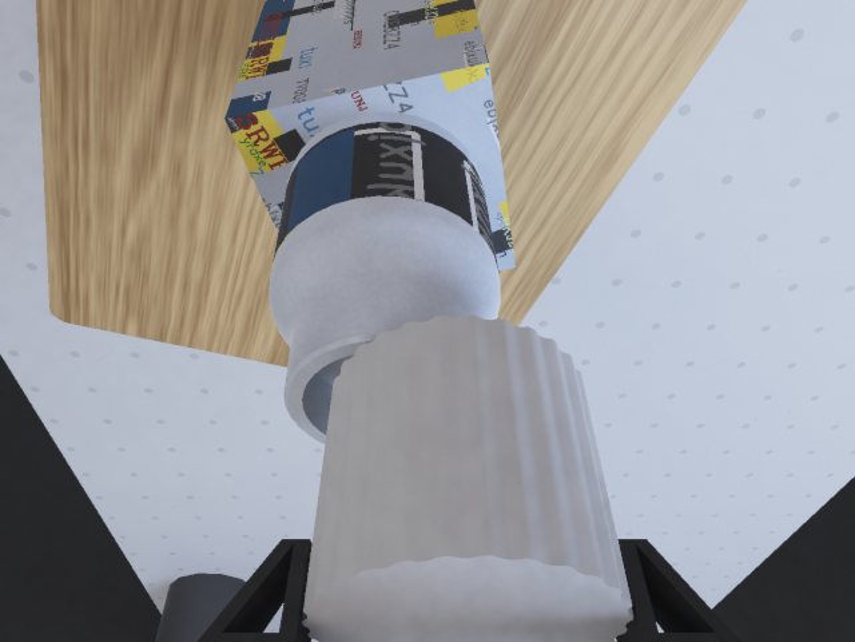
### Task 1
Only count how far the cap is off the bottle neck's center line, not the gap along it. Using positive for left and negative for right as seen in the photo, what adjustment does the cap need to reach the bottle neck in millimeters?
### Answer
+10.8 mm
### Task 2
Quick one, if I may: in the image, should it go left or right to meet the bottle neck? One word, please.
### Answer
left
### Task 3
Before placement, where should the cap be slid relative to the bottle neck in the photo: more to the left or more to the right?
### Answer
It should be slid more to the left.
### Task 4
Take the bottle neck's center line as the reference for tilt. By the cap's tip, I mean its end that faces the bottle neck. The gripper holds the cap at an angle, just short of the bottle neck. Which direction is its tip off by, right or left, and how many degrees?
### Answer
Right, 2 degrees
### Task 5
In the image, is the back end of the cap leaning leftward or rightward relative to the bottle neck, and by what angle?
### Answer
Leftward, 2°
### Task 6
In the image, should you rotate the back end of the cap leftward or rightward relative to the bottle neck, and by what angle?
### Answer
Rightward, 2°
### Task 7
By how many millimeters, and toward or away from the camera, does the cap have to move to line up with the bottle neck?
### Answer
4.9 mm away from the camera.
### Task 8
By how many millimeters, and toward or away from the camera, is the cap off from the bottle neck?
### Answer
4.9 mm toward the camera.
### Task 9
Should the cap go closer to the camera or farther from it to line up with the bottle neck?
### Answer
Farther
